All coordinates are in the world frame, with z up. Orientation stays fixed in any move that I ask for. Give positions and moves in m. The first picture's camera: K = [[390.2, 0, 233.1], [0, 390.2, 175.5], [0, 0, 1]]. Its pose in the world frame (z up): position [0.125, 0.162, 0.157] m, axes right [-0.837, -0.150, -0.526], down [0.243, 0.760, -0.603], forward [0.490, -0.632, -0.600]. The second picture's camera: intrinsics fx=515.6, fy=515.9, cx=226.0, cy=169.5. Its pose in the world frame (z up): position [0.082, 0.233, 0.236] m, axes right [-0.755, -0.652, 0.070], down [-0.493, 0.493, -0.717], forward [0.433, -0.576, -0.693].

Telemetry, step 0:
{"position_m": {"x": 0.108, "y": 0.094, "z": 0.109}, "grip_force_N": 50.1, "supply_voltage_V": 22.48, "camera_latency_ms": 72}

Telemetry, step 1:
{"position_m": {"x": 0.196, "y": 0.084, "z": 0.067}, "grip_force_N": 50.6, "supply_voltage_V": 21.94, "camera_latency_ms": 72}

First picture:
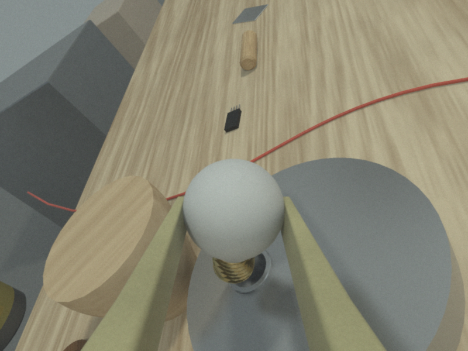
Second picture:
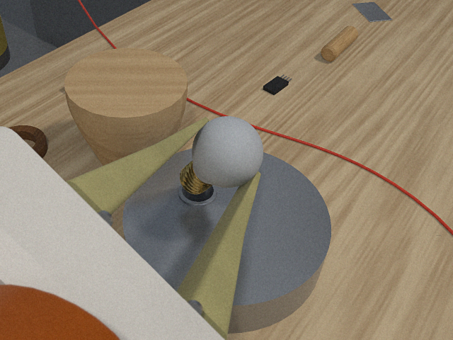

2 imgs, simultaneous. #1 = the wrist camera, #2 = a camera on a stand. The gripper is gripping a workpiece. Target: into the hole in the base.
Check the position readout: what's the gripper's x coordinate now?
0.196 m
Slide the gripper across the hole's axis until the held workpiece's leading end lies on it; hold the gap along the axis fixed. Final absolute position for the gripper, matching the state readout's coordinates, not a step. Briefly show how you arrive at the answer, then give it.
Now at {"x": 0.196, "y": 0.084, "z": 0.067}
Move by {"x": 0.001, "y": -0.005, "z": 0.000}
x: 0.196 + 0.001 = 0.197
y: 0.084 - 0.005 = 0.079
z: 0.067 + 0.000 = 0.067
Answer: {"x": 0.197, "y": 0.079, "z": 0.067}
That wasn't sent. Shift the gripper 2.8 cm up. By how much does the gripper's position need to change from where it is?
{"x": 0.000, "y": 0.000, "z": 0.028}
